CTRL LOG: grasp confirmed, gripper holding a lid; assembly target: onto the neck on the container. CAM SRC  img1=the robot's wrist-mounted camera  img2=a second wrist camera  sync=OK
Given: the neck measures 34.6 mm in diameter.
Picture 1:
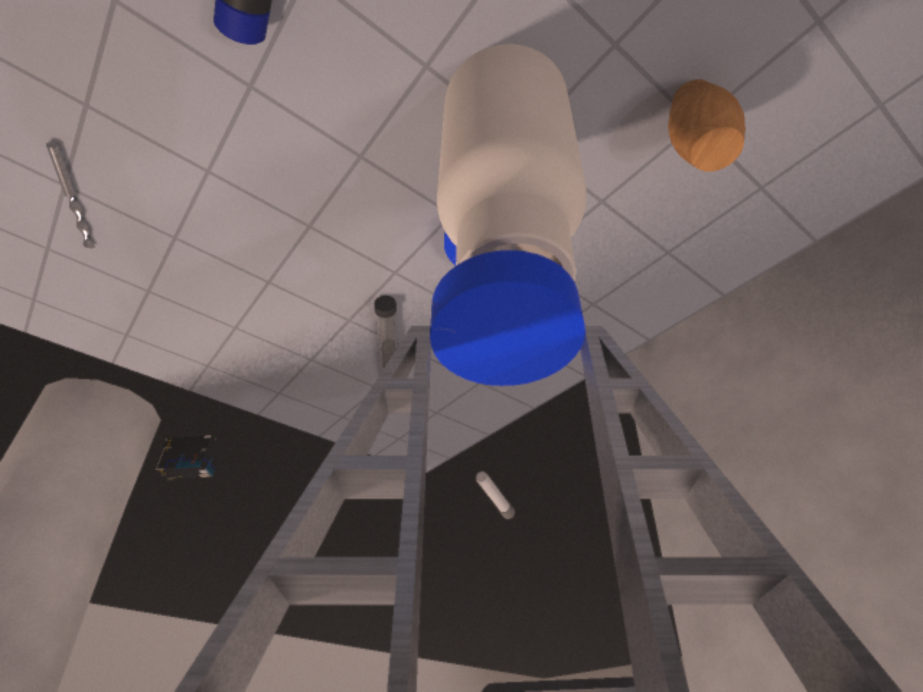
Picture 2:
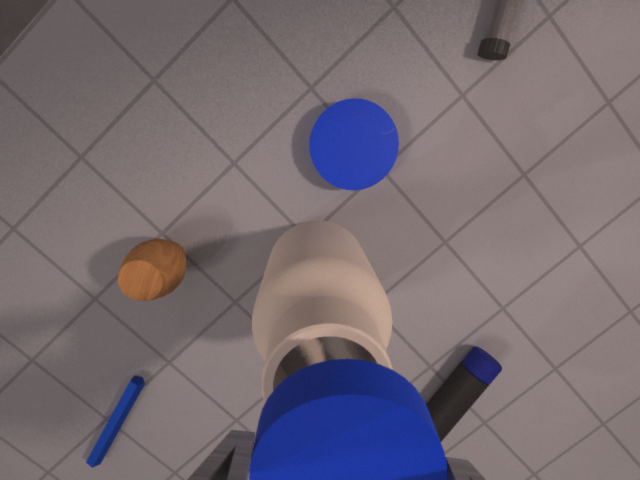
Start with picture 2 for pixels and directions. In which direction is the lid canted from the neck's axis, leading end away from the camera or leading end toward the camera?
Toward

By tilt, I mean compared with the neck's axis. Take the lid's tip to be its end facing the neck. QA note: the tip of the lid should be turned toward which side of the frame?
Left

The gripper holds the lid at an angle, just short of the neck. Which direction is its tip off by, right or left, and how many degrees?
Right, 2 degrees

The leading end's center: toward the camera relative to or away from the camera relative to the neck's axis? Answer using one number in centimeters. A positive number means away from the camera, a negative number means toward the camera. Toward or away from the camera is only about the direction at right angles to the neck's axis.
0.4
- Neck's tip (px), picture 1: [515, 281]
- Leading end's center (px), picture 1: [504, 306]
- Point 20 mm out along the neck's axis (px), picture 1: [518, 334]
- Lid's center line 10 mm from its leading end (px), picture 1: [506, 334]
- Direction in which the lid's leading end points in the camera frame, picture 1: [0.00, -0.74, 0.67]
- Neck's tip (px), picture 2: [328, 386]
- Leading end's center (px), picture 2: [344, 433]
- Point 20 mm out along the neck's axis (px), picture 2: [333, 444]
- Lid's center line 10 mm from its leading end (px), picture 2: [347, 471]
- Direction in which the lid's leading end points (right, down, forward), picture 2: [-0.01, -0.27, 0.96]
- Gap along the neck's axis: 1.3 cm
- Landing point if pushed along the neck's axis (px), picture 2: [339, 397]
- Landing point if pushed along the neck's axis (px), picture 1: [503, 273]

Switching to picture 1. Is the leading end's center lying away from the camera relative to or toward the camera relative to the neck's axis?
Toward

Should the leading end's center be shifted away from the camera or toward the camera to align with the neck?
Away
